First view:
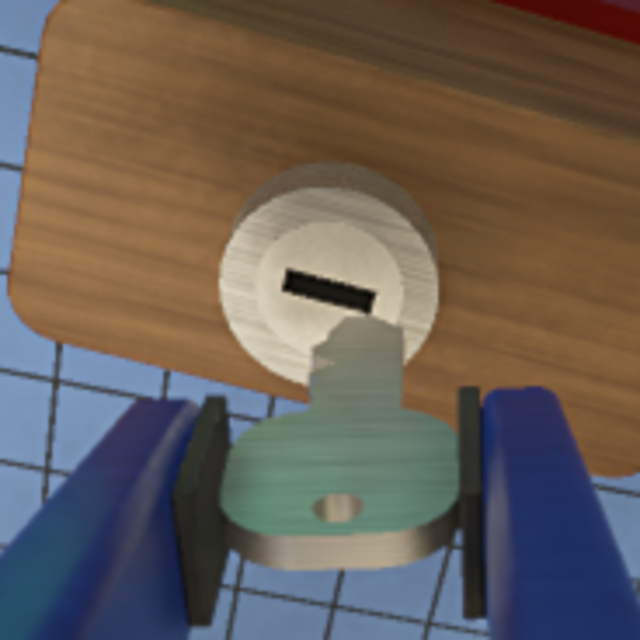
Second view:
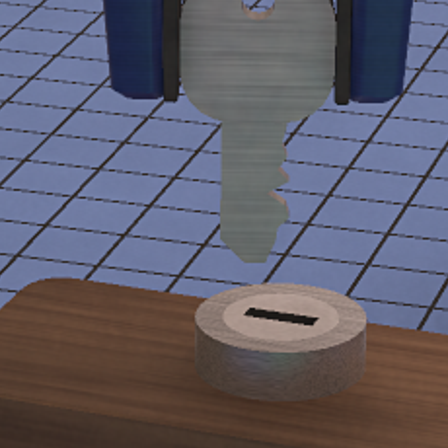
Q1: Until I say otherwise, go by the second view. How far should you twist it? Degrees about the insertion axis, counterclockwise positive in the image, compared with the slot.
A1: -18
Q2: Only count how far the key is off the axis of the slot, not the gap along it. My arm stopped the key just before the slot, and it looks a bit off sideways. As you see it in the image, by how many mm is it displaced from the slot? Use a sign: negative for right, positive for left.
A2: +3.3 mm
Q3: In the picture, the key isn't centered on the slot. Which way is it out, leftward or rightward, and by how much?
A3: Leftward, 3.3 mm
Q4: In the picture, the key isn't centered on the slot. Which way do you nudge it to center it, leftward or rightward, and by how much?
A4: Rightward, 3.3 mm
